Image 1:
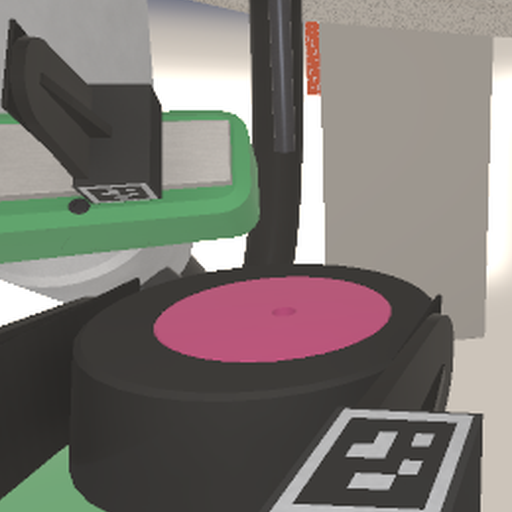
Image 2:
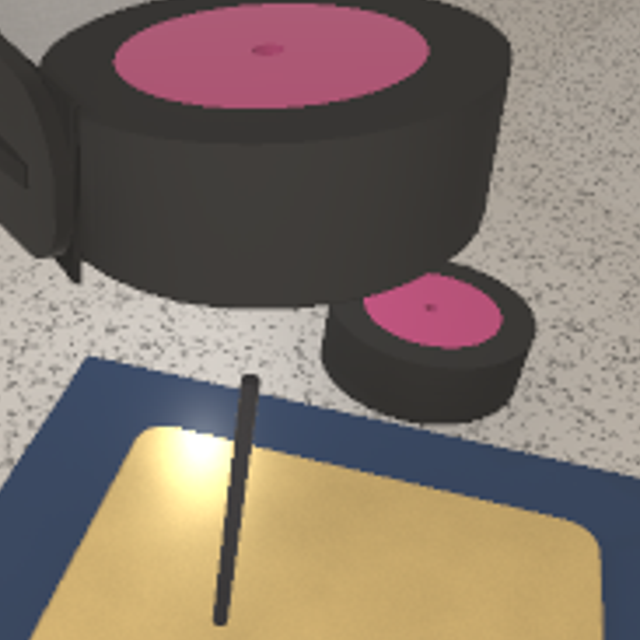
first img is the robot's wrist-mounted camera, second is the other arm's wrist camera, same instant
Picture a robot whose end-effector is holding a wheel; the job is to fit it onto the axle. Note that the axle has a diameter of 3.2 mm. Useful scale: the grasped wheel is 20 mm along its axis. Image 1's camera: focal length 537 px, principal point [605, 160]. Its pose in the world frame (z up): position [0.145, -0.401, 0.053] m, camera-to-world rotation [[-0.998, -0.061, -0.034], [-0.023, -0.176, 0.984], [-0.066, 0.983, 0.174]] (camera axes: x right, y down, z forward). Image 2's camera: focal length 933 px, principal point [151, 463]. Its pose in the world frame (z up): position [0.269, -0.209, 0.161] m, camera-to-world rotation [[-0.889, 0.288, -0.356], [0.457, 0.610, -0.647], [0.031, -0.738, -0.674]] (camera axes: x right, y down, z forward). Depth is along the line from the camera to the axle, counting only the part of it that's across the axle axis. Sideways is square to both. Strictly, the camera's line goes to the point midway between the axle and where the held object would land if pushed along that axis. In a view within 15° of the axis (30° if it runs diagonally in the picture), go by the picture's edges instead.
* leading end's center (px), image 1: [284, 311]
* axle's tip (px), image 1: [285, 150]
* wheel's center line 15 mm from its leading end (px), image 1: [278, 386]
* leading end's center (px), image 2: [266, 201]
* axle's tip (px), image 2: [251, 379]
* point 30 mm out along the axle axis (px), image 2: [273, 204]
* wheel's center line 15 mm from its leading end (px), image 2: [267, 89]
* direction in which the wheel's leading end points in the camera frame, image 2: [0.07, 0.75, 0.66]
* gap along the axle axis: 30.8 mm
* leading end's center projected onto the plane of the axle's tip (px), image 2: [244, 381]
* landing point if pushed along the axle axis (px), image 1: [277, 150]

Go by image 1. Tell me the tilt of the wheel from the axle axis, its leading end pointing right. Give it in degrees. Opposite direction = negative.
6

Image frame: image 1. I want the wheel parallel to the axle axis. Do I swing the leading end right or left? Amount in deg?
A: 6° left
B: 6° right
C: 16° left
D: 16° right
A

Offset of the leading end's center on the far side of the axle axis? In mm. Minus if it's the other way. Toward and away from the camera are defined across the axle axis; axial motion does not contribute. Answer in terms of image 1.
0.7

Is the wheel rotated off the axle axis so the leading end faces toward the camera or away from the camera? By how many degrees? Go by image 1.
away, 1°

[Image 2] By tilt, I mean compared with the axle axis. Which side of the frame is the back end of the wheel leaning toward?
Left
